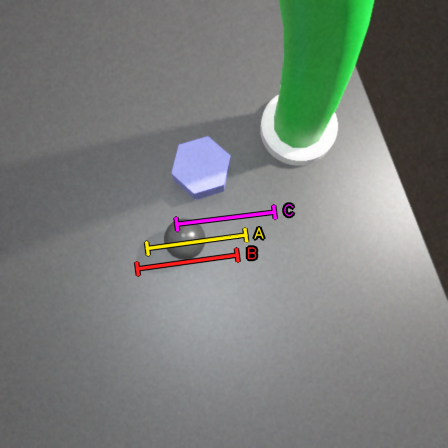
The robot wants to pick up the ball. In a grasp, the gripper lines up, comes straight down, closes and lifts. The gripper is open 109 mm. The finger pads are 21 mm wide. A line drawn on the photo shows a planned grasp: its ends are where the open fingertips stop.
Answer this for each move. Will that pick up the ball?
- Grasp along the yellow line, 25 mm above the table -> Yes
